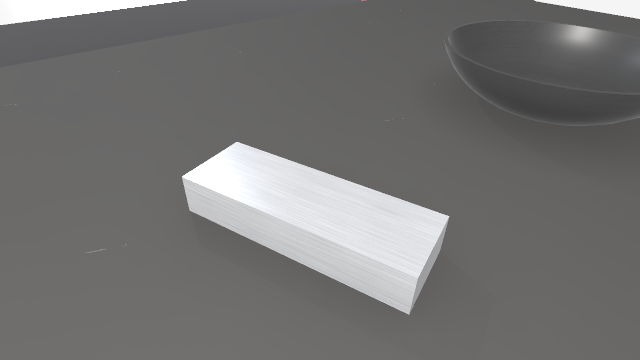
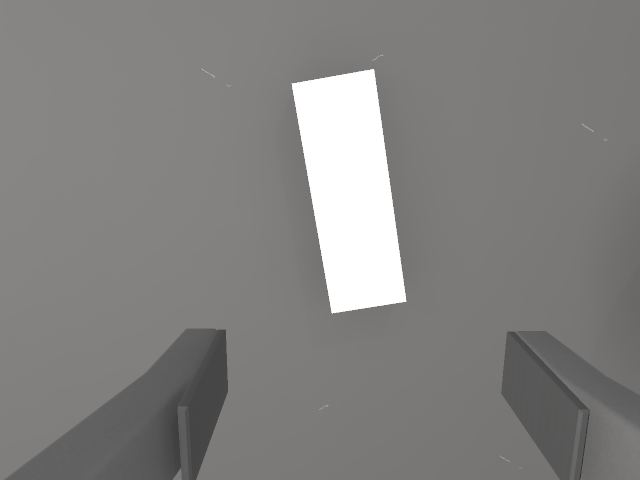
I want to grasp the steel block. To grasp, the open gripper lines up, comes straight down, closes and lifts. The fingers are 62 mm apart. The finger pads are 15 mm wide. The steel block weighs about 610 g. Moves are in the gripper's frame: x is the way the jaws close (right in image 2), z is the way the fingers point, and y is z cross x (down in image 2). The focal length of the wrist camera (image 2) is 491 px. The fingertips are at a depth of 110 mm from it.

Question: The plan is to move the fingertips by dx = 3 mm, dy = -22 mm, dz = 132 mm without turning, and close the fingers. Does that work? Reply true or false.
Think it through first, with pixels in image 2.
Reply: Open fingertips: [284, 191] and [413, 192]
Their height above the table: 12 mm
Way in: clear.
The fingers overlap it by 7 mm from their tips.
Width at the pads: 39 mm
Once gripped, the pads press on it about 10° from head-on.
Weight: about 610 g
Center of mass: [350, 195], 2 mm horizontally from the middle of where it's gripped
The pads can hold that.
Answer: true
